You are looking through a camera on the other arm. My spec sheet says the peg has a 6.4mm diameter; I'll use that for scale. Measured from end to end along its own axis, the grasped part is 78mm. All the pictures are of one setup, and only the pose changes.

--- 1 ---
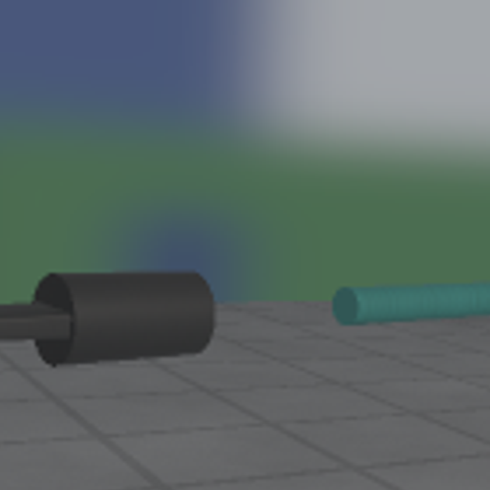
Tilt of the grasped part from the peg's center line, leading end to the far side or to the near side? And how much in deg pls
0.0°
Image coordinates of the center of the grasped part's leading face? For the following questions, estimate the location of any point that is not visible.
(192, 312)
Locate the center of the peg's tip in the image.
(345, 306)
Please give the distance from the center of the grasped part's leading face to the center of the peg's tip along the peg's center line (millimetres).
28.6 mm

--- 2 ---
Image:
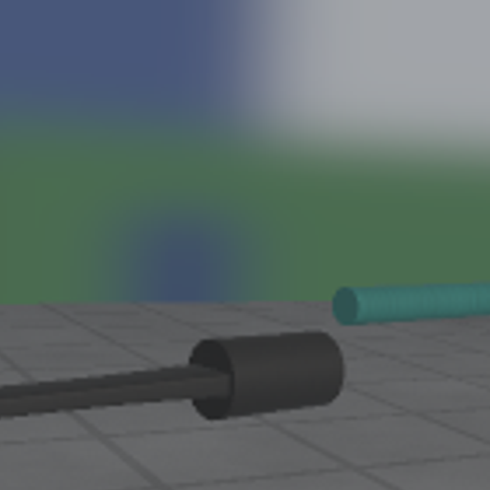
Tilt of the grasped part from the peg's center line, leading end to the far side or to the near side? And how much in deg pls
0.0°
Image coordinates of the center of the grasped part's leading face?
(320, 368)
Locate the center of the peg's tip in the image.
(345, 306)
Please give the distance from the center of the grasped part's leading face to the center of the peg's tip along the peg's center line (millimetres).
2.5 mm

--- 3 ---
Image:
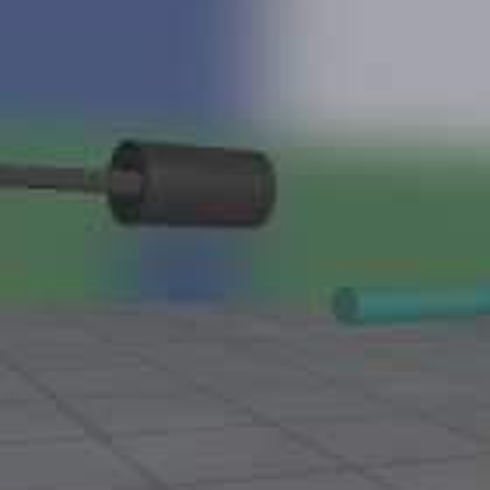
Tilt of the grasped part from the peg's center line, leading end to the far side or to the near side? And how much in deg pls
near side, 3.9°
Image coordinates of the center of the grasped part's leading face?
(255, 190)
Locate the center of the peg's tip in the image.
(345, 306)
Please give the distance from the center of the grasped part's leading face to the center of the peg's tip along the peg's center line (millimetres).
15.6 mm

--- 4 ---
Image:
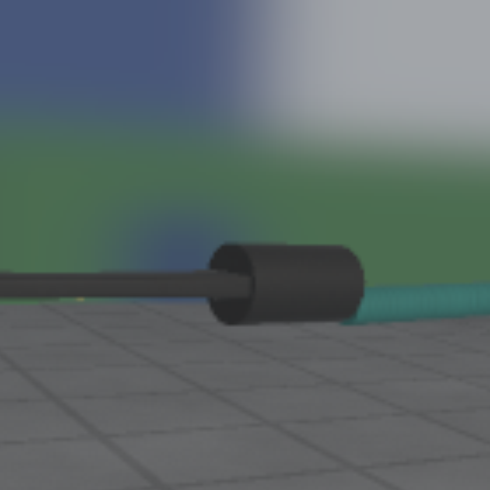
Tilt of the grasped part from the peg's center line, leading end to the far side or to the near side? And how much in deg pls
near side, 0.2°
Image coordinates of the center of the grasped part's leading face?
(340, 283)
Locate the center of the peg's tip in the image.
(345, 306)
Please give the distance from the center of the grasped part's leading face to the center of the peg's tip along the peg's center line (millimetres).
1.6 mm

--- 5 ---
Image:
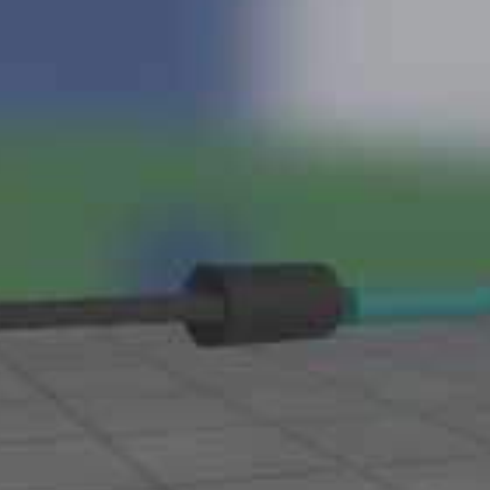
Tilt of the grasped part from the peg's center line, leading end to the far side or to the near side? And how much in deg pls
0.0°
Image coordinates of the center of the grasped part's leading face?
(319, 300)
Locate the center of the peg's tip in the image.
(345, 306)
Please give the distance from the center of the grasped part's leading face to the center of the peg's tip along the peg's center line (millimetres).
5.1 mm

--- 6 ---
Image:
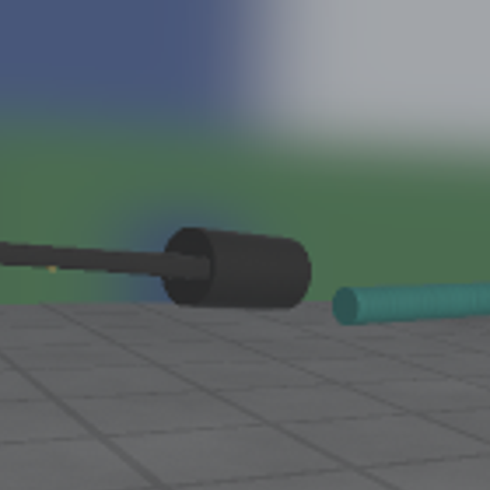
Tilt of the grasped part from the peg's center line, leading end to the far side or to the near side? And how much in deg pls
far side, 8.1°
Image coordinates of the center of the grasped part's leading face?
(285, 273)
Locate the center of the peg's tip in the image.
(345, 306)
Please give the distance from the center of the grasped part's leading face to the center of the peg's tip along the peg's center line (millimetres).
3.4 mm

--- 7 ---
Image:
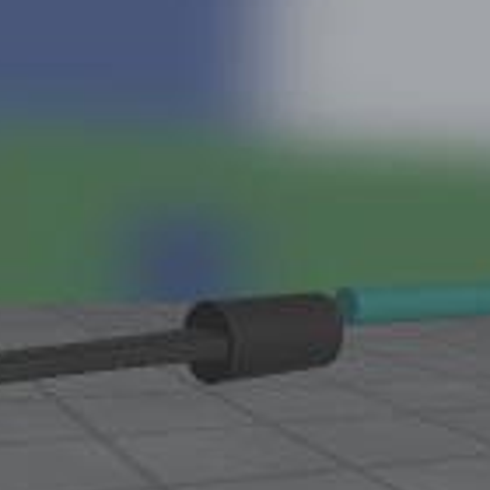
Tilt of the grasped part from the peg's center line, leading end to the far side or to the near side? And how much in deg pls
far side, 1.4°
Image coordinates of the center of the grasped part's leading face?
(318, 329)
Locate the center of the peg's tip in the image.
(345, 306)
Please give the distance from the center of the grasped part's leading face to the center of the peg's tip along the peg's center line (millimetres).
5.5 mm

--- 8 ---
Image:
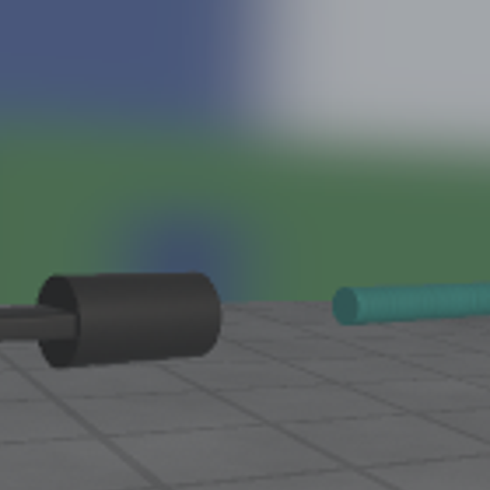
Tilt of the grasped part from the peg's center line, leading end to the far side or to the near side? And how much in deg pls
0.0°
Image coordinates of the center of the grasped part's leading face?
(197, 314)
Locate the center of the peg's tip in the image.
(345, 306)
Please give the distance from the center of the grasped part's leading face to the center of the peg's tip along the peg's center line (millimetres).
28.9 mm
